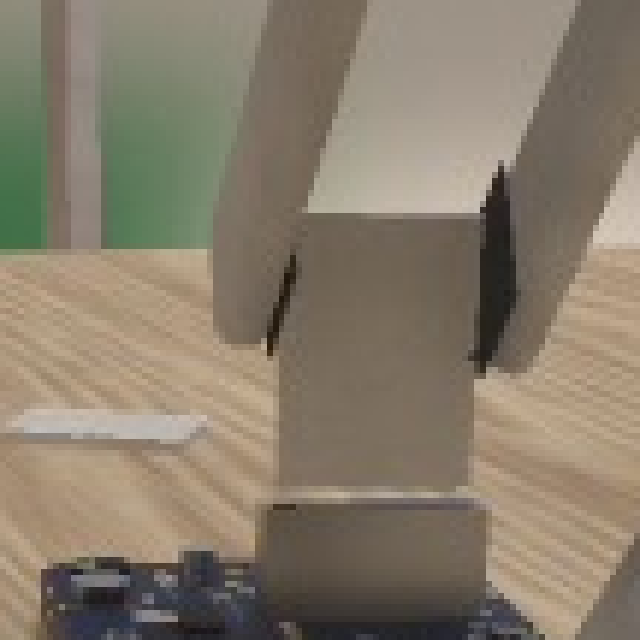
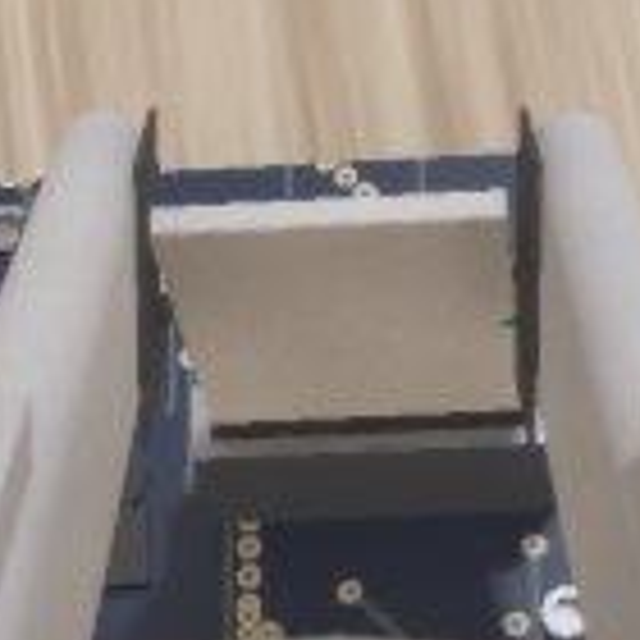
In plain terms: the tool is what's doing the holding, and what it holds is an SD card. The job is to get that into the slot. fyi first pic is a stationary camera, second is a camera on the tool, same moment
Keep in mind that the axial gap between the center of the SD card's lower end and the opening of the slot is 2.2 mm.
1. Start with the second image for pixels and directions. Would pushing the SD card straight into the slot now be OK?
Yes. It's lined up and straight, so slide it straight in.
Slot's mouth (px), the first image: (372, 504)
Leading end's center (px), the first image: (372, 486)
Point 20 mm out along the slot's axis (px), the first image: (377, 336)
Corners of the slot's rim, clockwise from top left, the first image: (269, 502), (467, 500), (473, 506), (274, 508)
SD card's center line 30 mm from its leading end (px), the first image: (380, 229)
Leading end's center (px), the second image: (368, 404)
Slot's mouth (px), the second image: (370, 414)
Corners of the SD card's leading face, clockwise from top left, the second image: (213, 399), (523, 384), (524, 410), (213, 424)
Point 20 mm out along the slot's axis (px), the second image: (347, 302)
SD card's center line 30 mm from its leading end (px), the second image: (329, 225)
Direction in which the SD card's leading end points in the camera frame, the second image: [0.10, 0.44, 0.89]
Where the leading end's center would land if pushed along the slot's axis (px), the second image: (370, 415)
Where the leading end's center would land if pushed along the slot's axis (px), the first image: (372, 504)
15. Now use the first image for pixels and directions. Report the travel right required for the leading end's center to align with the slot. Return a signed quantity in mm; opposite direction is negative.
0
